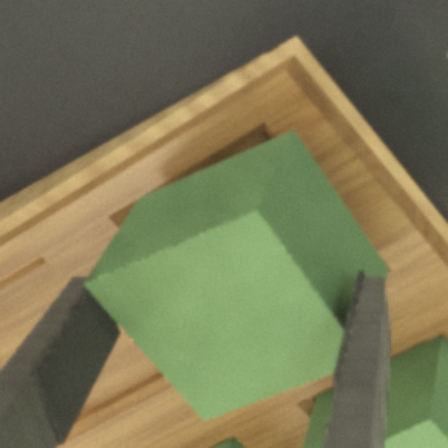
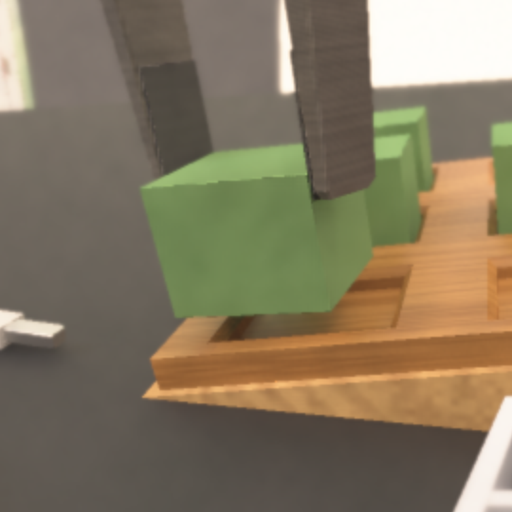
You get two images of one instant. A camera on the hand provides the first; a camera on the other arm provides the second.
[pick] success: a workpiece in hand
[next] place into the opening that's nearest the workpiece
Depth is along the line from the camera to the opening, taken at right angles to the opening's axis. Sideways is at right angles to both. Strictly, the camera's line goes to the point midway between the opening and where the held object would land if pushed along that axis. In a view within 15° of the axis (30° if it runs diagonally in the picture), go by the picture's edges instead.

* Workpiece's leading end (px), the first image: (266, 233)
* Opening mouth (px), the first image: (252, 244)
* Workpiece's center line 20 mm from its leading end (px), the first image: (234, 308)
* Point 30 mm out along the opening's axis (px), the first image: (200, 359)
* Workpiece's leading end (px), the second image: (280, 285)
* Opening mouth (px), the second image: (318, 300)
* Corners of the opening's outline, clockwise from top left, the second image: (263, 280), (404, 268), (387, 324), (219, 338)
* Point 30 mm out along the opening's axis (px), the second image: (289, 143)
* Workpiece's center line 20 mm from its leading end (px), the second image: (258, 181)
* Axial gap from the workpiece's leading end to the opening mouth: 4.4 mm
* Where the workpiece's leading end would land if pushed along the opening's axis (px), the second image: (285, 307)
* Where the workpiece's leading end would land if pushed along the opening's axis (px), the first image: (273, 219)

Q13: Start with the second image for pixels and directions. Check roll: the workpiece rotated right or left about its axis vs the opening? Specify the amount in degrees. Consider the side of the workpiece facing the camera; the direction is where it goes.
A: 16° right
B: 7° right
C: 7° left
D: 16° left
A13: C

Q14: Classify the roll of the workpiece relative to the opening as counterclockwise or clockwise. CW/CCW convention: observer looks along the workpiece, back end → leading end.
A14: Clockwise

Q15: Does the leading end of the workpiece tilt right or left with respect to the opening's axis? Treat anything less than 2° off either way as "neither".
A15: neither

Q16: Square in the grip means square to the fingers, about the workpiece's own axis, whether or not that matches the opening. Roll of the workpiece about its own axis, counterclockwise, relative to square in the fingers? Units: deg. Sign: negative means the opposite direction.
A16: 25

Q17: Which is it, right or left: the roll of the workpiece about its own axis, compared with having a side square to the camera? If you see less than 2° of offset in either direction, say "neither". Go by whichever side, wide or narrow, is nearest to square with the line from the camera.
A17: Left
